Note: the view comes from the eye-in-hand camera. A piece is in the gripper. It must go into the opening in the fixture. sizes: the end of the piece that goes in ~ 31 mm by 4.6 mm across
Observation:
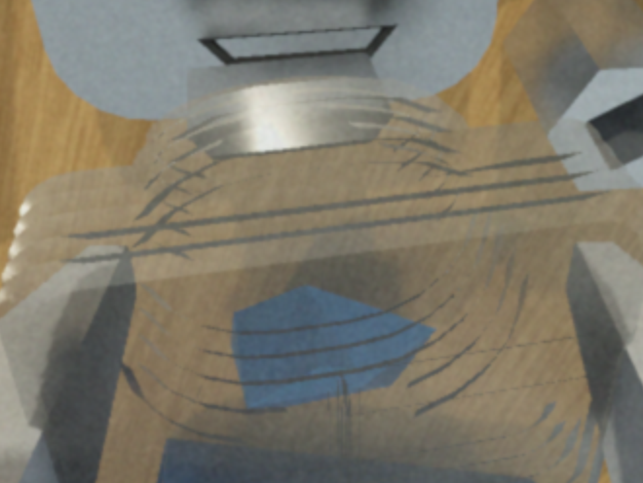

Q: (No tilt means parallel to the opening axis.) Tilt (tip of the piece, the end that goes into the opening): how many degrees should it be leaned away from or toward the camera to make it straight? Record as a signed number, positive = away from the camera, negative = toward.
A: -2°

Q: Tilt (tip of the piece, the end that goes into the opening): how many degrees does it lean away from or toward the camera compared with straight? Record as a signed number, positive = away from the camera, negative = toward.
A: 2°

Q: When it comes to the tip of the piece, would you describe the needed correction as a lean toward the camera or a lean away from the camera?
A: Toward

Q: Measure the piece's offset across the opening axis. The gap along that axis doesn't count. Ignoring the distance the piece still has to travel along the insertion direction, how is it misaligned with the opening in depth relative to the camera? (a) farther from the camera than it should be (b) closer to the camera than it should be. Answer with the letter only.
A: a

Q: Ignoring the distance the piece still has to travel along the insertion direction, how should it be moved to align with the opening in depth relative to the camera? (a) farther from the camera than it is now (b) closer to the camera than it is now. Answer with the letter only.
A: b

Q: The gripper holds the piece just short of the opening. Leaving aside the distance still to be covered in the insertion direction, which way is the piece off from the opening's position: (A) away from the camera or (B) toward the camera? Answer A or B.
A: A

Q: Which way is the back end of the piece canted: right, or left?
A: It's canted right.

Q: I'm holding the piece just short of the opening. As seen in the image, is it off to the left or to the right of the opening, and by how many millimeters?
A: To the left, 3.5 mm

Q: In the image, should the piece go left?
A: No

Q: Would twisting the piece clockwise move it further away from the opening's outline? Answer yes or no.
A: Yes
